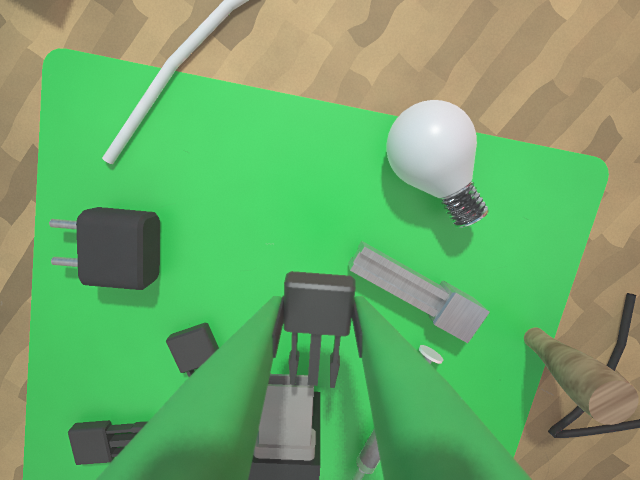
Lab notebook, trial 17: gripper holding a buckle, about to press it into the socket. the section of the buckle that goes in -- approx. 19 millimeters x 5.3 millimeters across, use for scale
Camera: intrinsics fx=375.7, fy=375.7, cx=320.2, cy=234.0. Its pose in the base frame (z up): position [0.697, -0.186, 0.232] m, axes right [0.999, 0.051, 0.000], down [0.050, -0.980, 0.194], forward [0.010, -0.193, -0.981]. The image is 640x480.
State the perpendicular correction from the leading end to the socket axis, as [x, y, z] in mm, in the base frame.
[-10.9, 0.0, -16.8]
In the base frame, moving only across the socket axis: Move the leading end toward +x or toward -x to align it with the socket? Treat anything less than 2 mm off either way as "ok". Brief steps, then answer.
Move to the right ≈ -10.4 mm, along [1.00, 0.00, -0.03]
Move further from the camera ≈ 17.1 mm, along [-0.03, 0.00, -1.00]
x: -10.4 × 1.0 + 17.1 × -0.03 = -10.9 mm
=> -x
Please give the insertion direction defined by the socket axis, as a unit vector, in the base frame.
[0.00, -1.00, 0.00]
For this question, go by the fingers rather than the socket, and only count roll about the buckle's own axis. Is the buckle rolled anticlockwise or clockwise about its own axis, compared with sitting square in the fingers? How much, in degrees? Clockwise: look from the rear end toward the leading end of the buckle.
Clockwise, 3°
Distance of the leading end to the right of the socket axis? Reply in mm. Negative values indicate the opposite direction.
10.4
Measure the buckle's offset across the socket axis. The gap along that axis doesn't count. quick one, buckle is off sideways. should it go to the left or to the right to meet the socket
to the left
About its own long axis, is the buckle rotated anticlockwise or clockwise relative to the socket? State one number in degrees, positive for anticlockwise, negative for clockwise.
-2
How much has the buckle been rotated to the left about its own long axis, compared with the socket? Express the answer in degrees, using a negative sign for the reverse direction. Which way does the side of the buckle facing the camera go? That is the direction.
2
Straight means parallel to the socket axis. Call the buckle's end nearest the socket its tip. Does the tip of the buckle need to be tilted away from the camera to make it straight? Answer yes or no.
no
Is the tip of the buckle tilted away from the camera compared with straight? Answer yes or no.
yes
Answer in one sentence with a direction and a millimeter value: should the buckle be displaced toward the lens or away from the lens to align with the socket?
It should be displaced 17.1 mm away from the lens.
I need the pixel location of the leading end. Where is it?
[312, 380]
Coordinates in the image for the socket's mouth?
[287, 380]
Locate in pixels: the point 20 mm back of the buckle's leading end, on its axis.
[315, 343]
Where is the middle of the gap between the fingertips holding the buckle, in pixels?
[318, 304]
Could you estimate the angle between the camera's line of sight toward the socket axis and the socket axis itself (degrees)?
57°
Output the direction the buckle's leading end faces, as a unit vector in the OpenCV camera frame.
[-0.06, 0.87, 0.49]
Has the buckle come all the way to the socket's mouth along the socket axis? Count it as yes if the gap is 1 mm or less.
No
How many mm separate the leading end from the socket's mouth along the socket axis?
11.2 mm
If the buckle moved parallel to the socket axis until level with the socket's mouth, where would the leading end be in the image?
[311, 406]
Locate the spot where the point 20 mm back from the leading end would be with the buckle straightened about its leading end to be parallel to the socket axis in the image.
[315, 332]
